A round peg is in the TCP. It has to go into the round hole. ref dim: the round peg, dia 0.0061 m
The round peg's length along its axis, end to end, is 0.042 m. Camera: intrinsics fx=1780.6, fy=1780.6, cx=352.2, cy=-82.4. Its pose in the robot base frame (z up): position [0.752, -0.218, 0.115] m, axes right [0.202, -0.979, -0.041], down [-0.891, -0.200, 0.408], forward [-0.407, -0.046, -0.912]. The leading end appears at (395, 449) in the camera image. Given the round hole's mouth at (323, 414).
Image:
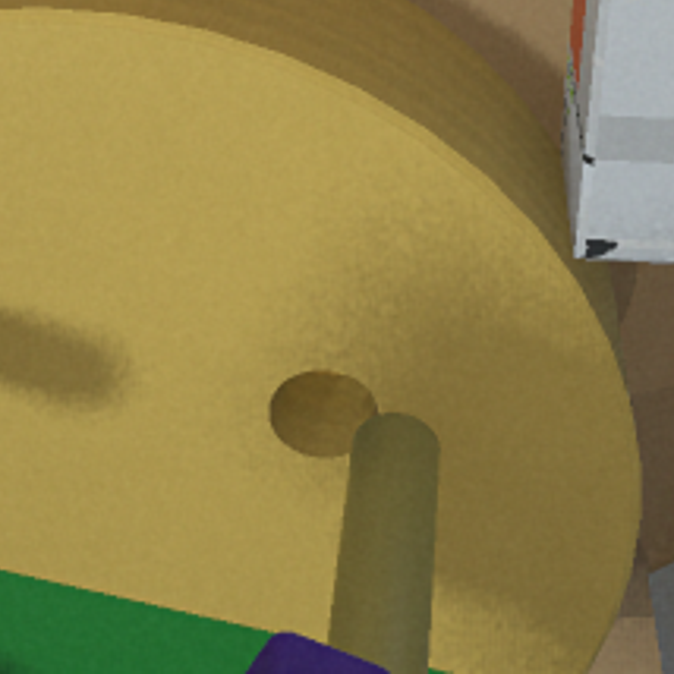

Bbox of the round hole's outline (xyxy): [268, 370, 378, 457]
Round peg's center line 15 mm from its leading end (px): (381, 610)
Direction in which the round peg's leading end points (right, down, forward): [0.08, -0.38, 0.92]
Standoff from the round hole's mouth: 0 mm
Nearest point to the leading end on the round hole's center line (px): (323, 417)
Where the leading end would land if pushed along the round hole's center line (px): (395, 446)
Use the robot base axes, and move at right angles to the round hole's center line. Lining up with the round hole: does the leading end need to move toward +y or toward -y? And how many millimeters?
+y, 5 mm
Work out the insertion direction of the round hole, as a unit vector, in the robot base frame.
[0.00, 0.00, -1.00]
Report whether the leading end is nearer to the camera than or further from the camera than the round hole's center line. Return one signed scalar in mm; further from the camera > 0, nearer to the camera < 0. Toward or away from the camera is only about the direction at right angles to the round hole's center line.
2
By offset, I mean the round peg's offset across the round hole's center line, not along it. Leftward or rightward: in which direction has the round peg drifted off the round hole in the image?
Rightward
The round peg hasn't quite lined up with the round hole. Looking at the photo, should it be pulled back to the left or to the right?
It should be pulled back to the left.
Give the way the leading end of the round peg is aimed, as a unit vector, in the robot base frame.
[-0.02, -0.04, -1.00]
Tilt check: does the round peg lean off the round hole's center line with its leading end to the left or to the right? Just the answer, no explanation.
Right
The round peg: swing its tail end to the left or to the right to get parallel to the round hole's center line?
Right
